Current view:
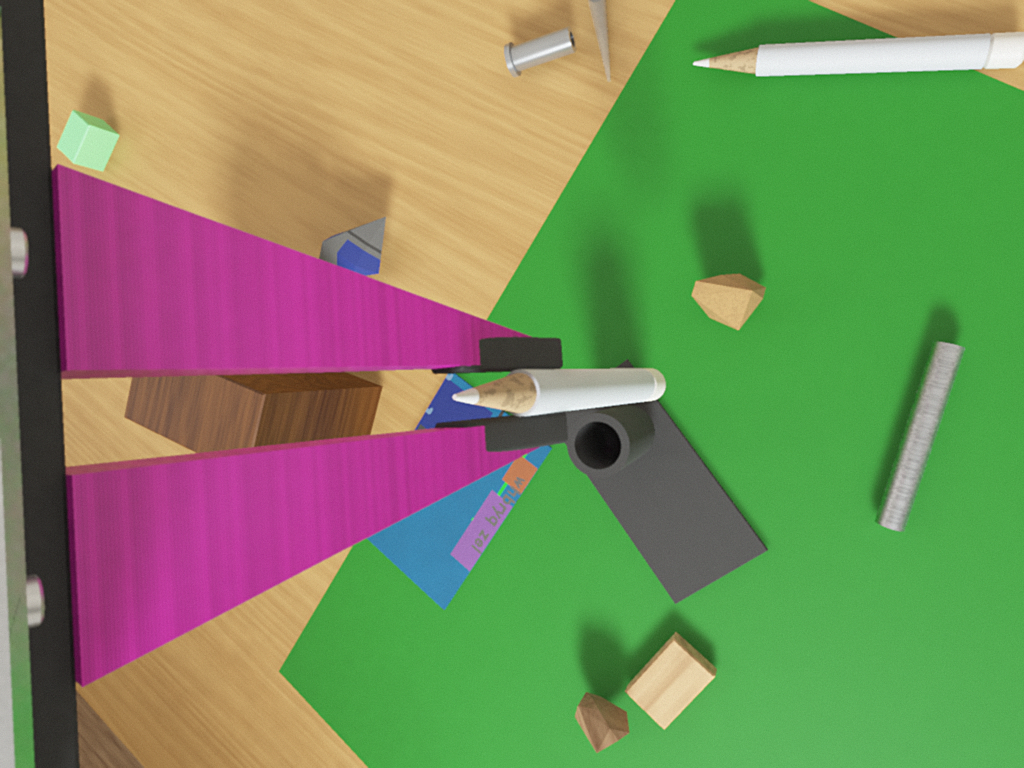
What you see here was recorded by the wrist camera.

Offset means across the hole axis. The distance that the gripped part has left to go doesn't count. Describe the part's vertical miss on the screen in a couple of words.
Too far up

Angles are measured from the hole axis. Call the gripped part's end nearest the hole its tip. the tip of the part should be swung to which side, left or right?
left

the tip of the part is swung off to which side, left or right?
right

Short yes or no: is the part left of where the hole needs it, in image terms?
No

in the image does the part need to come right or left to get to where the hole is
left

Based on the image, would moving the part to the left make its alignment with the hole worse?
No
